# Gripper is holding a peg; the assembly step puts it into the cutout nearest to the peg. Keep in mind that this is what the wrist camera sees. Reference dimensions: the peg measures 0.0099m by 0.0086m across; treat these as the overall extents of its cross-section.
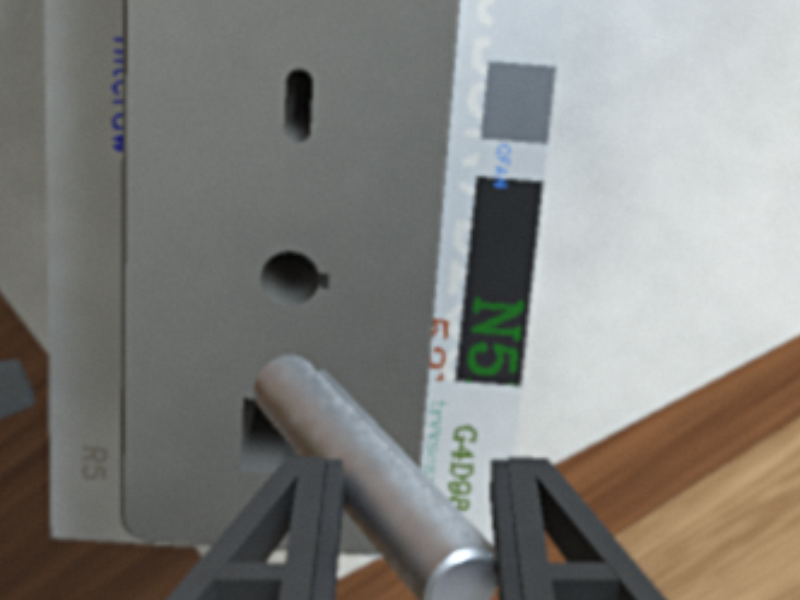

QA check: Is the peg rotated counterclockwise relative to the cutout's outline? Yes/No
Yes
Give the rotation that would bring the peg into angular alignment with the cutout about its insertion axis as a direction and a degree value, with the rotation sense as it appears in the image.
clockwise 4 deg
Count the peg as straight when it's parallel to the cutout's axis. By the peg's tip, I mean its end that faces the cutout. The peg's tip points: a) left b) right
a
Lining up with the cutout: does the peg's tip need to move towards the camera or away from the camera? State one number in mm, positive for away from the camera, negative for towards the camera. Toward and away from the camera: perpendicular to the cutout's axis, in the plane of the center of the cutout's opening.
-3
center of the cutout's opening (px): [290, 278]
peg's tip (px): [283, 383]
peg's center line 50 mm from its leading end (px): [463, 588]
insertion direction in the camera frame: [0.00, -0.33, 0.94]
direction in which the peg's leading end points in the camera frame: [-0.44, -0.32, 0.84]
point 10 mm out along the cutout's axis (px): [284, 304]
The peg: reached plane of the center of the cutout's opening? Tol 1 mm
no
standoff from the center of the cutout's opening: 29 mm
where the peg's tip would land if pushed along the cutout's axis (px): [300, 298]
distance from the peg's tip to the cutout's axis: 4 mm
